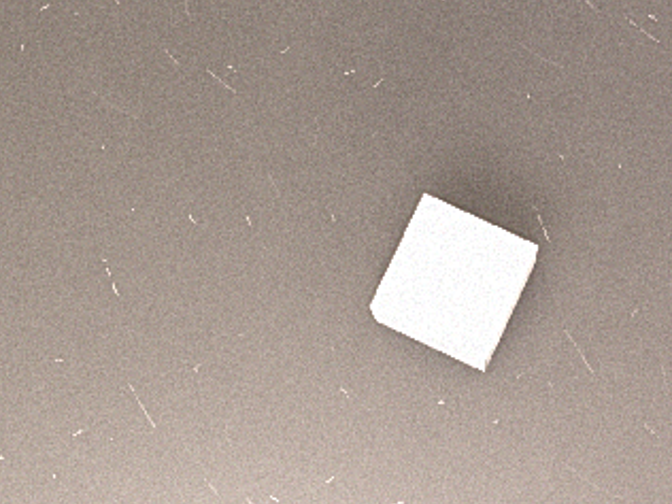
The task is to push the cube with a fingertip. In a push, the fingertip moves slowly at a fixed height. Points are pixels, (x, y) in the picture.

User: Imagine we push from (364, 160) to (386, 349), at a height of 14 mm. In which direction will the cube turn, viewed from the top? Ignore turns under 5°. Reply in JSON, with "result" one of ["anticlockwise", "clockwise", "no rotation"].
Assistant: {"result": "anticlockwise"}
